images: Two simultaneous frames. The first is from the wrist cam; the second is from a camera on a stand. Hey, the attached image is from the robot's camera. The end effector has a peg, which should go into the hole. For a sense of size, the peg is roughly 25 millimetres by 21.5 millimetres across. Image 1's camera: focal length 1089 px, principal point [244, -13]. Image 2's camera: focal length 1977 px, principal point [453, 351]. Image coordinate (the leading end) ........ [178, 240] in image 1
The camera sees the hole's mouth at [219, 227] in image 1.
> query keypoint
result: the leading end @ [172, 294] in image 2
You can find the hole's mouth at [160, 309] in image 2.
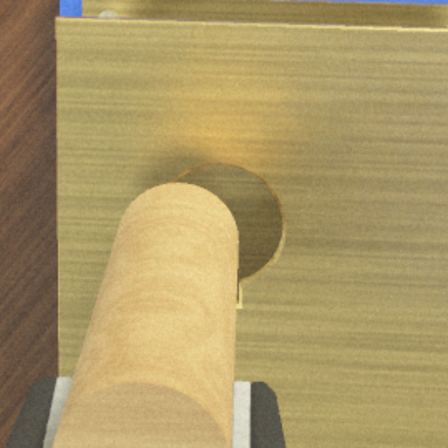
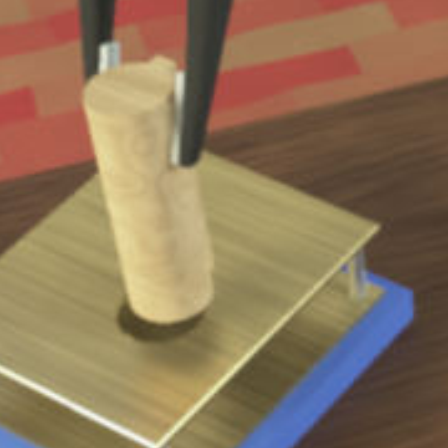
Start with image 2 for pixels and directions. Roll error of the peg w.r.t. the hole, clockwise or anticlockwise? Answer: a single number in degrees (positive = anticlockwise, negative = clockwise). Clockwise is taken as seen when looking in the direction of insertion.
0
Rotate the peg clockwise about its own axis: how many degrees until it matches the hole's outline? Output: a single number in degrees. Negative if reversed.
0
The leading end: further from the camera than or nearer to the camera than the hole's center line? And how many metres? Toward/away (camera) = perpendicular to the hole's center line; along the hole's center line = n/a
Nearer, 0.0057 m
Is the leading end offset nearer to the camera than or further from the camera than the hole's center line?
Nearer
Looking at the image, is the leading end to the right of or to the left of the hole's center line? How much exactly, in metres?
Right, 0.0036 m
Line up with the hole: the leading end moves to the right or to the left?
Left
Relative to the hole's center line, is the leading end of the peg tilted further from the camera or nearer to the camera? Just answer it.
Nearer
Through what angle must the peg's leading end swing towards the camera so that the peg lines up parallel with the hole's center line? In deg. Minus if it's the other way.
-3
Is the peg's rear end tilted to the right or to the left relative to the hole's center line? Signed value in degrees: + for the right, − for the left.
-1
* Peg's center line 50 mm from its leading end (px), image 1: [152, 396]
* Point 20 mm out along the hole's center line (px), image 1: [210, 272]
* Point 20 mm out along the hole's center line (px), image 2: [149, 253]
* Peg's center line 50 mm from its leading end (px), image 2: [138, 139]
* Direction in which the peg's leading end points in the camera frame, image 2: [0.06, 0.73, 0.68]
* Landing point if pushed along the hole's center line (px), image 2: [177, 321]
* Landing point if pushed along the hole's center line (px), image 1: [183, 219]
